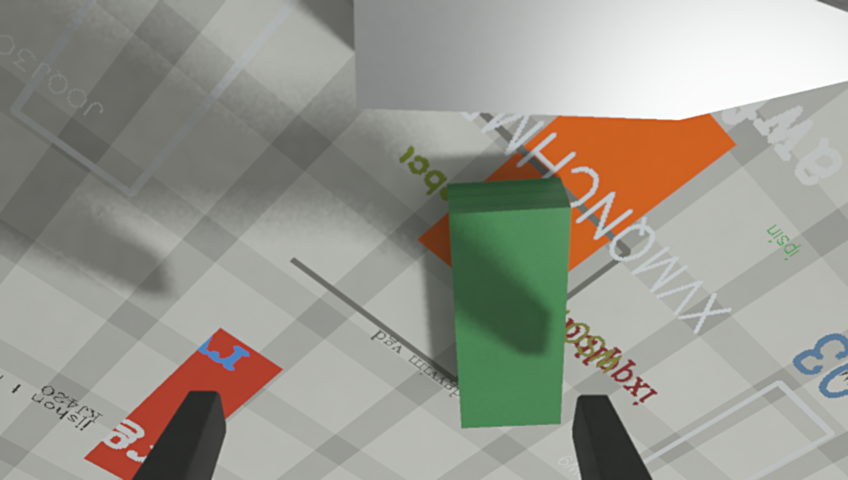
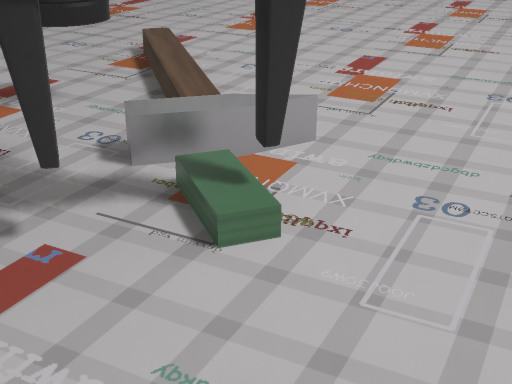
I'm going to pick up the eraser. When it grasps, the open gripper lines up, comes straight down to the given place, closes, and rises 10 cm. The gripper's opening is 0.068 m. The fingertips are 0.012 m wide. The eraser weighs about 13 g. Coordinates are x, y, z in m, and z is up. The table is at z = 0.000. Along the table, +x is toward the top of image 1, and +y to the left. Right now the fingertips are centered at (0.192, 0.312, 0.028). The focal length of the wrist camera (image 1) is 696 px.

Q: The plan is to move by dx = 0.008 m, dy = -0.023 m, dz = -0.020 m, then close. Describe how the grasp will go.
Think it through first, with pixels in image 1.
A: Open fingertips: (351, 313) and (673, 316)
Their height above the table: 0.008 m
Way in: clear.
The fingers overlap it by 0.004 m from their tips.
Width at the pads: 0.022 m
Once gripped, the pads press on it head-on.
Weight: about 13 g
Center of mass: (507, 311), 0.001 m horizontally from the middle of where it's gripped
The pads can hold that.
Answer: It's held firmly, and lifts cleanly.
